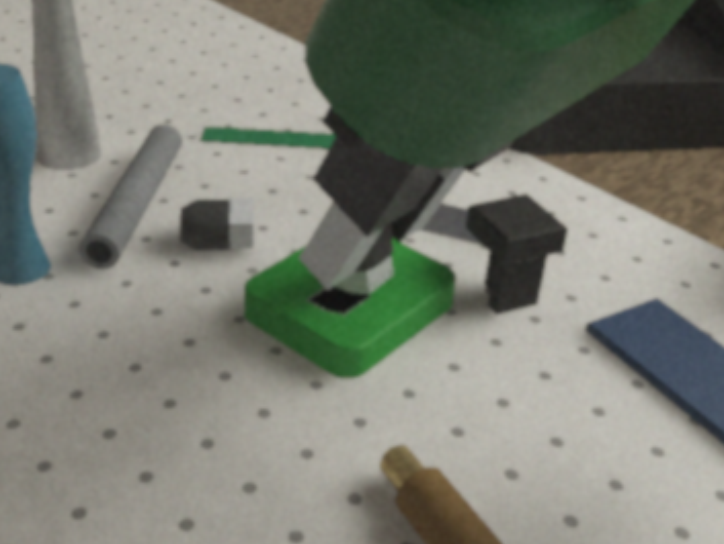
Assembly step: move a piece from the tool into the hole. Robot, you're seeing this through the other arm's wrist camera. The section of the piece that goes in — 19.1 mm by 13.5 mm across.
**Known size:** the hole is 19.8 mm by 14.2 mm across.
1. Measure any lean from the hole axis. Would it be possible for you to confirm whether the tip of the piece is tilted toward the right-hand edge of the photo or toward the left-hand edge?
It is tilted toward the right-hand edge.
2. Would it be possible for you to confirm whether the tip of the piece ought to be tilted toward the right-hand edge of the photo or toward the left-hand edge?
It ought to be tilted toward the left-hand edge.
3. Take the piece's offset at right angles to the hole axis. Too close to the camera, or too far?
Too far.
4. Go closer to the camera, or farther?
Closer.
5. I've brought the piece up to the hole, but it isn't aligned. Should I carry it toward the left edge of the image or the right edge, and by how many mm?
The left edge, 8.3 mm
